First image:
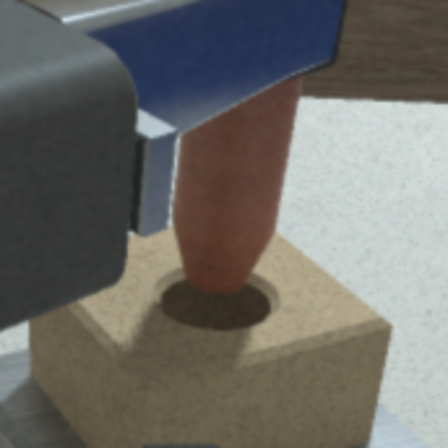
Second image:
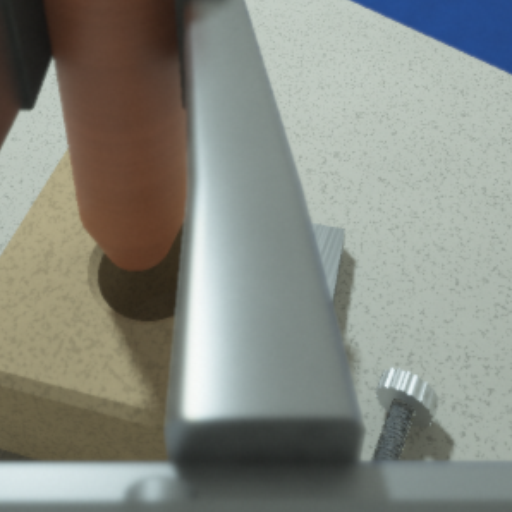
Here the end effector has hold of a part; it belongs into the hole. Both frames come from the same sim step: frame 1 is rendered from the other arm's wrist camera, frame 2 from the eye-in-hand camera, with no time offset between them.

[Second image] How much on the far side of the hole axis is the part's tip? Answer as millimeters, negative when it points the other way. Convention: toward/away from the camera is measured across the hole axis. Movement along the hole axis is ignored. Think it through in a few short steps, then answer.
The second image: tip at (138, 242), hole at (154, 261)
The first image: tip at (215, 276), hole at (215, 296)
Let g be the gap along the axis, d the offset away from the second image's camera, and s the offset to the right in the second image
s ≈ -2.6 mm
In the second image it looks 4.9 mm out along the axis: 0.58 g + 0.81 d + 0.01 s = 4.9
In the first image it looks 4.7 mm out along the axis: 0.87 g + 0.45 d - 0.22 s = 4.7
Solving: g = 2.5 mm, d = 4.3 mm
Answer: 4.3
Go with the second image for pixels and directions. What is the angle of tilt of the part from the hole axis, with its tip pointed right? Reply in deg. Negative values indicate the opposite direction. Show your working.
Tip at (138, 242)
50 mm back along its center line: (123, 80)
If it were straight, that would be at (104, 80)
The difference has a component of 19.3 px right
At about 5.33 px/mm, that's 19.3 / 5.33 = 3.6 mm
Its rear end leans asin(3.6 / 50) = 4° that way, so its tip points left
Answer: -4
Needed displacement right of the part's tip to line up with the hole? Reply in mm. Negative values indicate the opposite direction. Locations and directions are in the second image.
2.6
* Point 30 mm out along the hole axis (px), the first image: (225, 175)
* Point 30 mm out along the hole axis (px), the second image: (137, 173)
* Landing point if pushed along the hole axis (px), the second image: (140, 249)
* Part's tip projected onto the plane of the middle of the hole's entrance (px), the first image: (214, 285)
